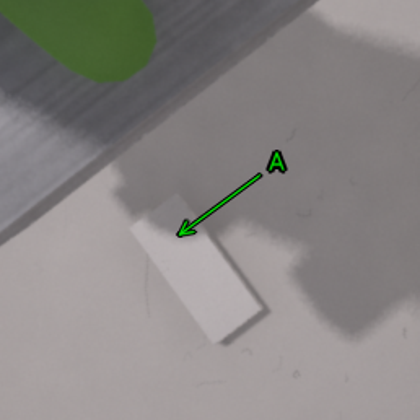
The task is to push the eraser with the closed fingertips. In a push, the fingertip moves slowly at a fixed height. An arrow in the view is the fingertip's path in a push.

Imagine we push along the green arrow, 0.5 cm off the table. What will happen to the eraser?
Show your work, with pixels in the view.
The push goes from (259, 175) to (179, 234).
In the view, it goes mostly left.
The center of mass is at (197, 268).
The push's line passes above the center of mass.
Pushing left, above the center of mass, turns it counterclockwise.
Answer: It slides, and turns counterclockwise by about 25° (seen from above).
